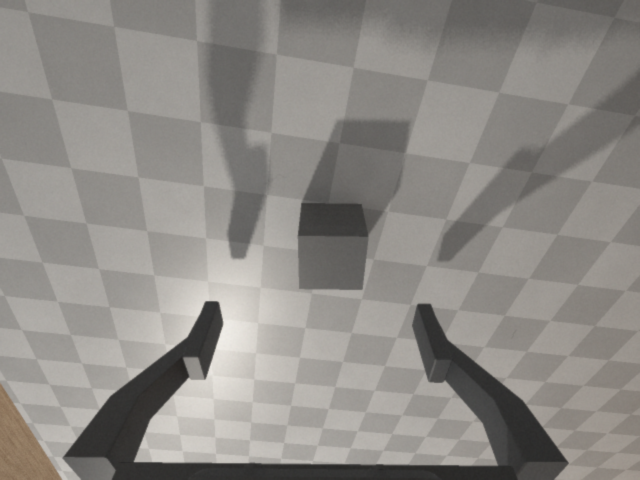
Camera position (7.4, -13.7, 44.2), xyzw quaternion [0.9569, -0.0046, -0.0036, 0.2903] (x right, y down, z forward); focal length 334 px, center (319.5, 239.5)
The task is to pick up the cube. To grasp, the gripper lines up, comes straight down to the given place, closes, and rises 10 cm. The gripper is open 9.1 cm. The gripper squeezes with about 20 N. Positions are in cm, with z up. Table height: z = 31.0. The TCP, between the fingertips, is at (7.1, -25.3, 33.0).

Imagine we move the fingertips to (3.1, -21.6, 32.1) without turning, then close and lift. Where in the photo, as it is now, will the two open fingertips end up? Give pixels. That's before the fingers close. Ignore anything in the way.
(119, 235) and (329, 238)

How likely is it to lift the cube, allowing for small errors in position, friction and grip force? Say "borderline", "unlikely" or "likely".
unlikely

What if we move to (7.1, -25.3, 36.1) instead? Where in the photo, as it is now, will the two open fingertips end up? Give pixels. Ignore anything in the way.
(202, 371) and (432, 373)

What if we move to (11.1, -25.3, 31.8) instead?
(306, 295) and (488, 297)
